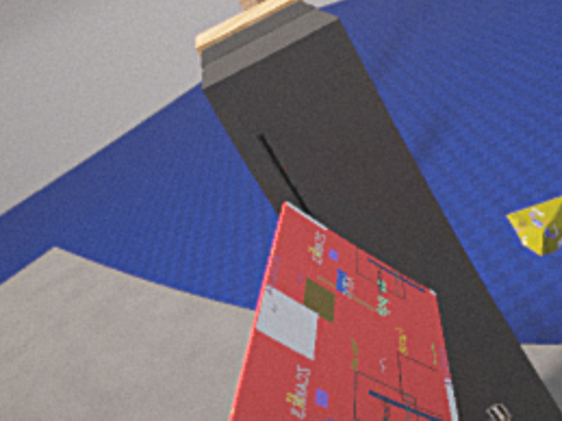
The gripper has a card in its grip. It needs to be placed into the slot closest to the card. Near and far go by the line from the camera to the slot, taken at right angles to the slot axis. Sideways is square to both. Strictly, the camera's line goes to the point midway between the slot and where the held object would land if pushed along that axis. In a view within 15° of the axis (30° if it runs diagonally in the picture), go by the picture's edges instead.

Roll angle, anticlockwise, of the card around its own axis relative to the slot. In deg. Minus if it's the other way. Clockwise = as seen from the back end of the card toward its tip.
25.1
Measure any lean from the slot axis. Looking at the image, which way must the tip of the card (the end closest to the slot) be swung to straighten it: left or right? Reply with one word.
left
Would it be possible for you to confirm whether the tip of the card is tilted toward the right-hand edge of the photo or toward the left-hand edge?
It is tilted toward the right-hand edge.
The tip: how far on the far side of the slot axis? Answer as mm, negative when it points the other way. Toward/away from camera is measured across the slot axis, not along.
15
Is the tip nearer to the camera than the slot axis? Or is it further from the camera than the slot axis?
Further
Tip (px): (362, 251)
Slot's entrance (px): (306, 210)
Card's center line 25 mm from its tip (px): (362, 306)
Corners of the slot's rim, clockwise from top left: (260, 139), (264, 137), (349, 271), (345, 273)
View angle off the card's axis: 35.5°
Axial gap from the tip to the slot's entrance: 11 mm
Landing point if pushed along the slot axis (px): (352, 235)
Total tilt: 17.0°
